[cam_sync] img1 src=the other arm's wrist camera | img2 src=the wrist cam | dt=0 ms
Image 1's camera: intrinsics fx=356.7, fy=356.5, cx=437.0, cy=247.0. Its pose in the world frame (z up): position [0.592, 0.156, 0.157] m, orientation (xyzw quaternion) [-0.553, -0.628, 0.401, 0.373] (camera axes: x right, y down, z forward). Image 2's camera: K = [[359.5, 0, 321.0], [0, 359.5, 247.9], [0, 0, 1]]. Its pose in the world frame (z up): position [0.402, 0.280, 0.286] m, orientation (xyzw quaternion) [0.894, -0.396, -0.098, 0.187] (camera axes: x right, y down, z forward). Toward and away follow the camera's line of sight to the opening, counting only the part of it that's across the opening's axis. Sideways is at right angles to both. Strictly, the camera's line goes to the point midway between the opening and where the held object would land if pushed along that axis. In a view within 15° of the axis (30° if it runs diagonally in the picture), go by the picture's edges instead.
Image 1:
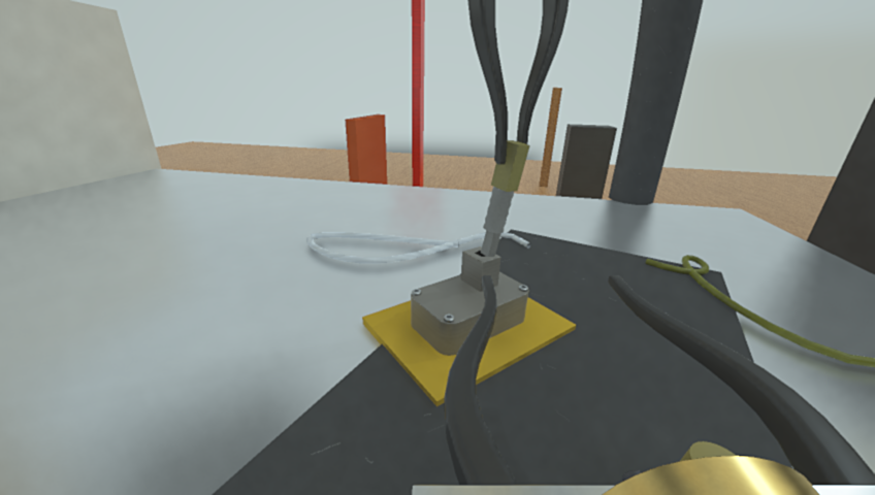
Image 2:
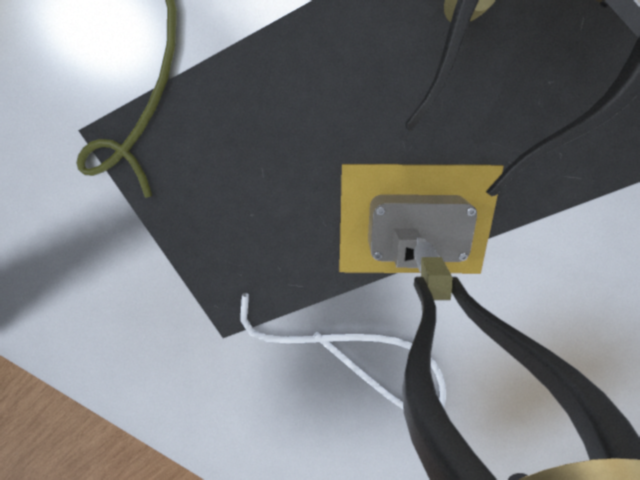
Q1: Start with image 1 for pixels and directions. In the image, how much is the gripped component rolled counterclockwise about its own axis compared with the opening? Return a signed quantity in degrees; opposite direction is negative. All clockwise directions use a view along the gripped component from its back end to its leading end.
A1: 4

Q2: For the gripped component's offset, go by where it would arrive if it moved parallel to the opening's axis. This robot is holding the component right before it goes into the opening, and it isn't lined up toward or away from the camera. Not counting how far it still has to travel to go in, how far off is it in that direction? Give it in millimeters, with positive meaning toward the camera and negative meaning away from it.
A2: +11.4 mm

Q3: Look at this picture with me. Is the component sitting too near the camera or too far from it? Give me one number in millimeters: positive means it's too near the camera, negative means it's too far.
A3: +11.4 mm

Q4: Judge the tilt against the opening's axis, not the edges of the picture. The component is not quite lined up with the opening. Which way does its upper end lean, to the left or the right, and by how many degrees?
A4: To the right, 9°

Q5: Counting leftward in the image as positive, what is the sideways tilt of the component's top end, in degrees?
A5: -9°

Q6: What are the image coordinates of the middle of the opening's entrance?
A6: x=481, y=253

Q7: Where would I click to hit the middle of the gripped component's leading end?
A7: x=486, y=254

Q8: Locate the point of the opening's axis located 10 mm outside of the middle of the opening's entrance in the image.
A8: x=482, y=240

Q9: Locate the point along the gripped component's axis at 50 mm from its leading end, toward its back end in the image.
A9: x=505, y=182

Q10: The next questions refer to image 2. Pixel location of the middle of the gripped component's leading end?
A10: x=420, y=243

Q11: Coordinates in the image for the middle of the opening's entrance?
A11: x=409, y=254

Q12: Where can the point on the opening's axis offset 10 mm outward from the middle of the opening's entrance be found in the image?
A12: x=412, y=260

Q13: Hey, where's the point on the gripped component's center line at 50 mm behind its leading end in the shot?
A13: x=432, y=270

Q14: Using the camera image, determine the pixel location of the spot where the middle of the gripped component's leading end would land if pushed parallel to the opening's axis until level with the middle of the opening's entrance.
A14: x=419, y=240

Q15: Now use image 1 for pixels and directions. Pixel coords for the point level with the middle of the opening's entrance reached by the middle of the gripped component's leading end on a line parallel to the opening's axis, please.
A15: x=486, y=261

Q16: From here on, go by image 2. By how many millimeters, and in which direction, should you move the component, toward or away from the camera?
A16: 6.7 mm away from the camera

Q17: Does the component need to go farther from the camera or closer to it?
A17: Farther from the camera, by 6.7 mm.
